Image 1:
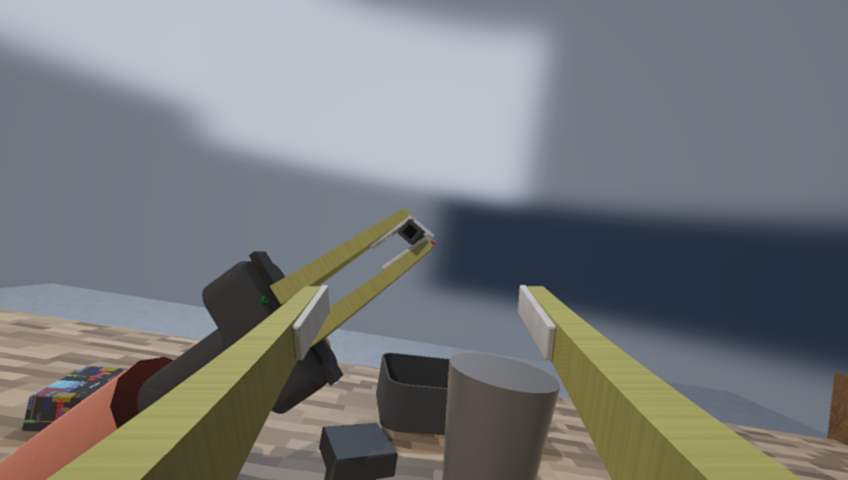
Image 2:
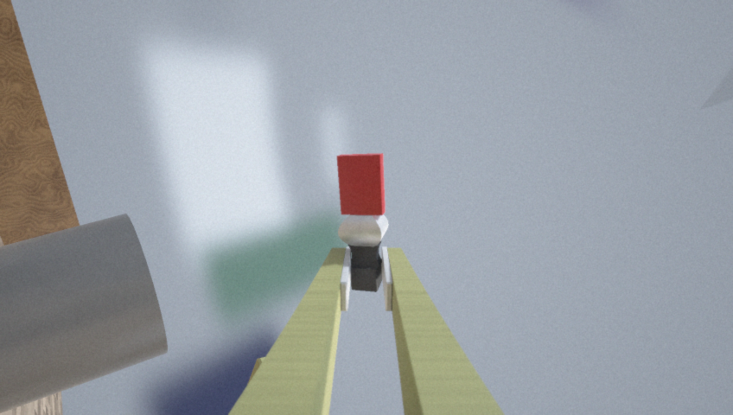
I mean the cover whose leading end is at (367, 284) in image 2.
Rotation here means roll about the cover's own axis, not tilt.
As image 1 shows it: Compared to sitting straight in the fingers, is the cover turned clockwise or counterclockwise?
Counterclockwise

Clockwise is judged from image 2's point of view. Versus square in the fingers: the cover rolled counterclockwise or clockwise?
Clockwise

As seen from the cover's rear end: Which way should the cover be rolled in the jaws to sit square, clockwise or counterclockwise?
Counterclockwise

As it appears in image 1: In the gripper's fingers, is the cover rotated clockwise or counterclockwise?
Counterclockwise

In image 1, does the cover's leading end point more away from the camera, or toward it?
Toward
